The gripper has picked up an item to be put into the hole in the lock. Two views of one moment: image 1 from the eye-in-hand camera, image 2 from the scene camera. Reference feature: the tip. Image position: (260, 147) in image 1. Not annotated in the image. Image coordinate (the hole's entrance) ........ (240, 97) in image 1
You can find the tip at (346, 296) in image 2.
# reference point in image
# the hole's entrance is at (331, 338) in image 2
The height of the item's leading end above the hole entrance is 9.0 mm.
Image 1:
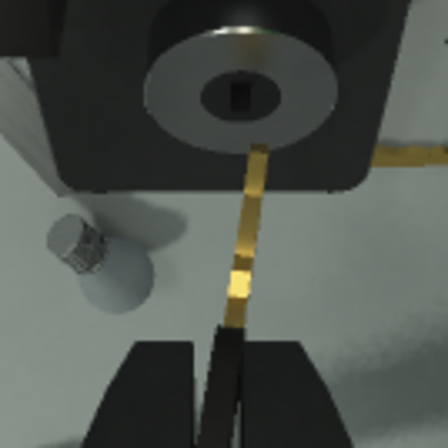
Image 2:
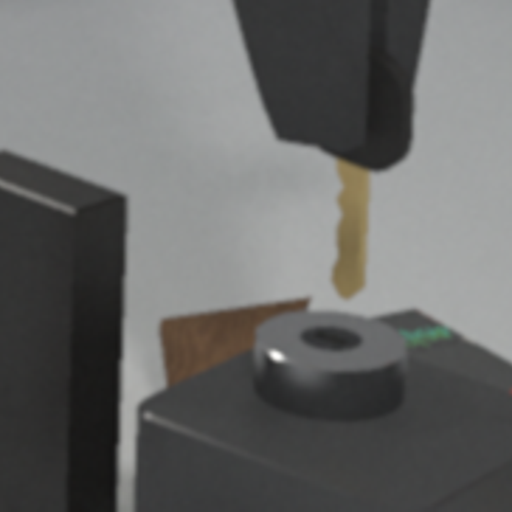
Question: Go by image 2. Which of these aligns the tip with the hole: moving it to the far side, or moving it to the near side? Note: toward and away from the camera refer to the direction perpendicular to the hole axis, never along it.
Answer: near side

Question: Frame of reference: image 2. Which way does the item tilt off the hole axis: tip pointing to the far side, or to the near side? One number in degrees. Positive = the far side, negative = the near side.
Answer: 10

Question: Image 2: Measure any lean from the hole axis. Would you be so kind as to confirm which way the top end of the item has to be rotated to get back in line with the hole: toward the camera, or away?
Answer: Away

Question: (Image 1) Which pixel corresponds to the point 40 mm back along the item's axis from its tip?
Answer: (224, 393)

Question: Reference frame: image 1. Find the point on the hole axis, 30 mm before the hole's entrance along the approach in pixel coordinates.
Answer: (243, 259)

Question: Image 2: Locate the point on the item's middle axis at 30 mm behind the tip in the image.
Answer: (352, 169)

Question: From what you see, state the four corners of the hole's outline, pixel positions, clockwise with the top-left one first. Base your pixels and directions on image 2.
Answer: (311, 335), (320, 331), (350, 341), (341, 346)

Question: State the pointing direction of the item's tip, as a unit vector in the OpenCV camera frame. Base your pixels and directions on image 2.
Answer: [0.02, 0.94, 0.34]

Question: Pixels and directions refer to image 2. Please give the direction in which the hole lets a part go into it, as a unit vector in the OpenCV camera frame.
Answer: [-0.02, 0.98, 0.17]

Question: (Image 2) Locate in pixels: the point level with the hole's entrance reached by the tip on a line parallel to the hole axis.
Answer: (345, 336)

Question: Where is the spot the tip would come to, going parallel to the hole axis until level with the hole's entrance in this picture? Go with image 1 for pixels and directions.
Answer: (258, 103)
